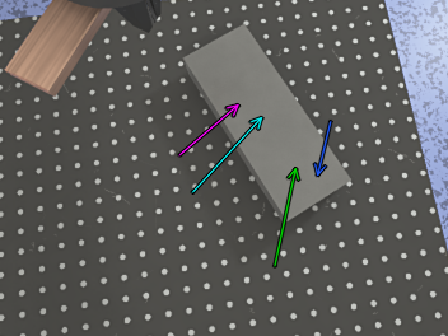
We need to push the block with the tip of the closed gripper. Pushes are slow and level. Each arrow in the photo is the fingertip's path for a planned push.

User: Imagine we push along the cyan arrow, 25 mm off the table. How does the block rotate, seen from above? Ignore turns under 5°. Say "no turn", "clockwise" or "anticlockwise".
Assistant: no turn
